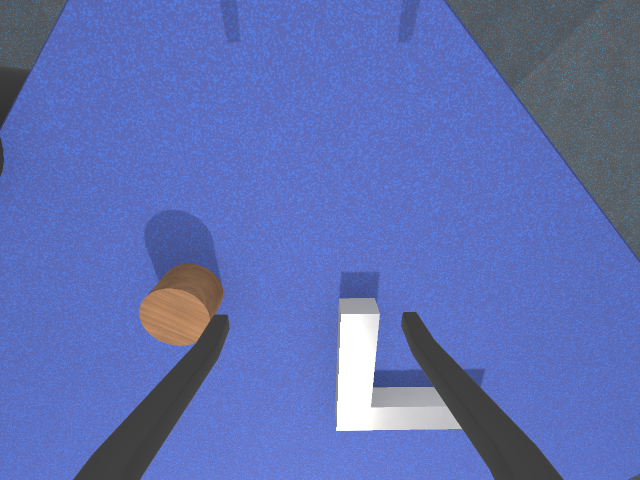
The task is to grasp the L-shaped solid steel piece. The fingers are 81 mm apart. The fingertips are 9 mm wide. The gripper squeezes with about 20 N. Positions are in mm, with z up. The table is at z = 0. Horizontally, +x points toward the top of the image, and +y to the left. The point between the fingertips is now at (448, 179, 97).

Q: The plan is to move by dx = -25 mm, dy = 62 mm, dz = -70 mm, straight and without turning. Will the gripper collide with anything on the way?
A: Yes

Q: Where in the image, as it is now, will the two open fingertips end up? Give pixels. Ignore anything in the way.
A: (168, 289) and (284, 288)

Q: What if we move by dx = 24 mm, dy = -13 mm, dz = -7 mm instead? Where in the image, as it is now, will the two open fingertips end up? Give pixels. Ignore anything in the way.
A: (255, 268) and (431, 266)

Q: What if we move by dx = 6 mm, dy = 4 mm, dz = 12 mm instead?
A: (210, 329) and (401, 326)
